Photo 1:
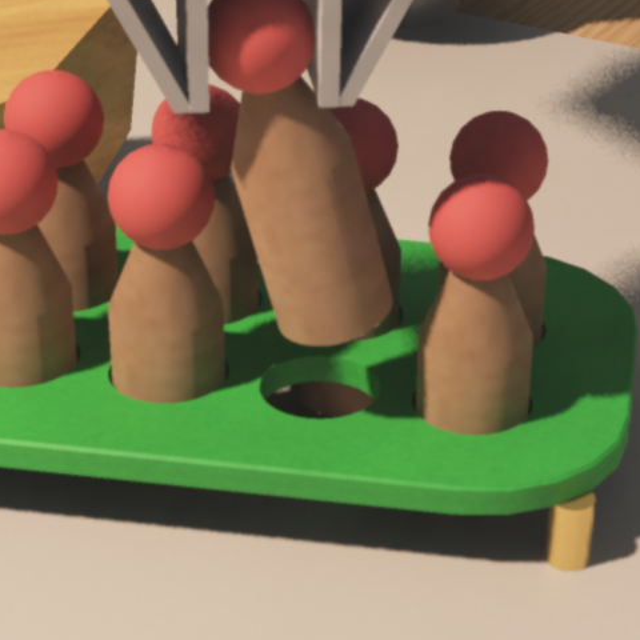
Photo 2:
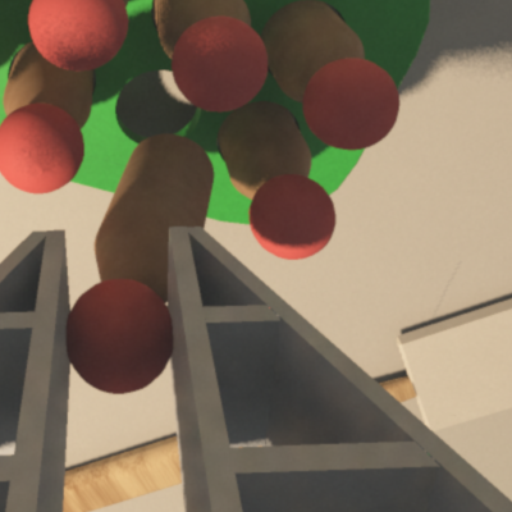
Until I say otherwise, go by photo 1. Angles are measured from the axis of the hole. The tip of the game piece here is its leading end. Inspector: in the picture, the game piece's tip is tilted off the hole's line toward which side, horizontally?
Right

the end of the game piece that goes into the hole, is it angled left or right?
right

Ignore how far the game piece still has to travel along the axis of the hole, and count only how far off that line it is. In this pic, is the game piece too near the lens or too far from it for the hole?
Too near

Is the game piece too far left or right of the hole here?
right

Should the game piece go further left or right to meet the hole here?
left

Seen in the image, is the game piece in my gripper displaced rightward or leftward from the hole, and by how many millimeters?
Rightward, 1.9 mm

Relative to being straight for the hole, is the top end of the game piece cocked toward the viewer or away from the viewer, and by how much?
Toward the viewer, 2°

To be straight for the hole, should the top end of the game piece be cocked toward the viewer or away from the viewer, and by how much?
Away from the viewer, 2°

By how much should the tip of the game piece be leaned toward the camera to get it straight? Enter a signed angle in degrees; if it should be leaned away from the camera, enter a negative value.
2°
